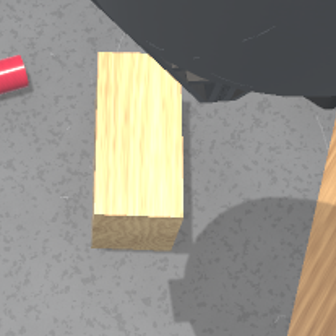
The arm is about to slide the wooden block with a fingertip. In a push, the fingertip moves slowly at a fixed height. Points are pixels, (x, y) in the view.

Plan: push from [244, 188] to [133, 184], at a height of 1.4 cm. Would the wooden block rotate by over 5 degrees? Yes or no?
Yes
